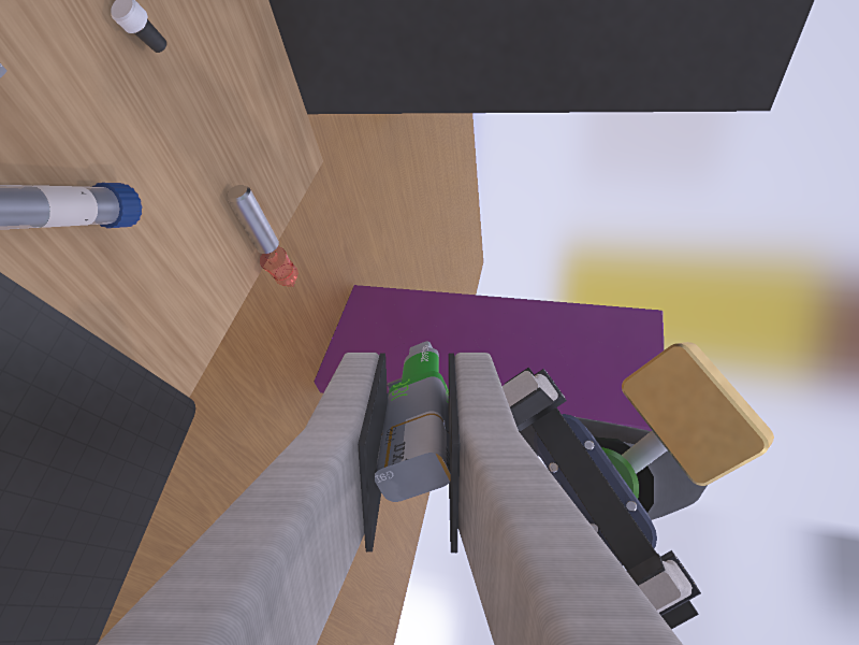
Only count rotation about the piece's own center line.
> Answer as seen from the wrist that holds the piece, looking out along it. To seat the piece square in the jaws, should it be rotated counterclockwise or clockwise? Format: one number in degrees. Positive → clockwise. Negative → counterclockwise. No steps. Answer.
23
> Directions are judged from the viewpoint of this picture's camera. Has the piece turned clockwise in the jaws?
No
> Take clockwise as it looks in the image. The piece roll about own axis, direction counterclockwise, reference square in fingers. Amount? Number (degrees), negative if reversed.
23
